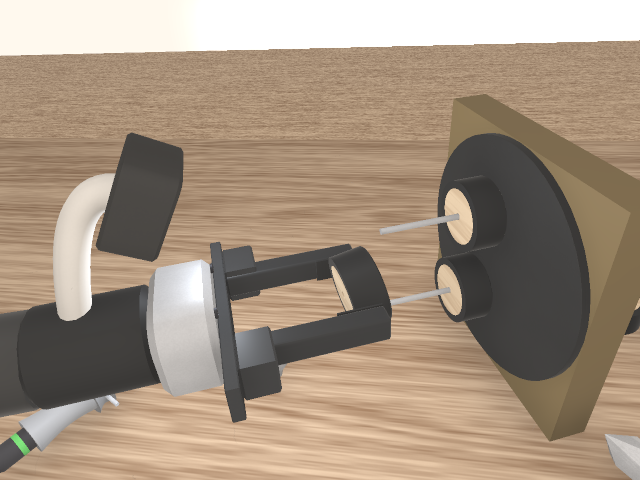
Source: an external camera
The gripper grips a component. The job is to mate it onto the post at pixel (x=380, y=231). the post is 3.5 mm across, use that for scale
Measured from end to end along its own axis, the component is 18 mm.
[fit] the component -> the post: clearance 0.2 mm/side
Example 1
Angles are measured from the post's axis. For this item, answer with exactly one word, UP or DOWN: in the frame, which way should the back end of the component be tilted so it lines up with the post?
UP

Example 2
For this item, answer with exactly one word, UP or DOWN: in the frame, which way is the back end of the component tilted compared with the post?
DOWN

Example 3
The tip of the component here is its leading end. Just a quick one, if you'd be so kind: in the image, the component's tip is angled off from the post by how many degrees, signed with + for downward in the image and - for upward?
-9.6°

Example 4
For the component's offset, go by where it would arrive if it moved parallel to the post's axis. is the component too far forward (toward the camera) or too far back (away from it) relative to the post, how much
too far forward, 8.9 mm

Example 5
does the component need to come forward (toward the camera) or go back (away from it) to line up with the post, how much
back, 8.9 mm

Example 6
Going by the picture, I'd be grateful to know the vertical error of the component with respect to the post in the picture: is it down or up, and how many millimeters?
Down, 25.9 mm

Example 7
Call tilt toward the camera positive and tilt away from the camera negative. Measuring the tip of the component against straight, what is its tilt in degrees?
+2.8°

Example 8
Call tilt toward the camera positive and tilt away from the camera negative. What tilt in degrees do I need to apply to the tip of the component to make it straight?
-2.8°
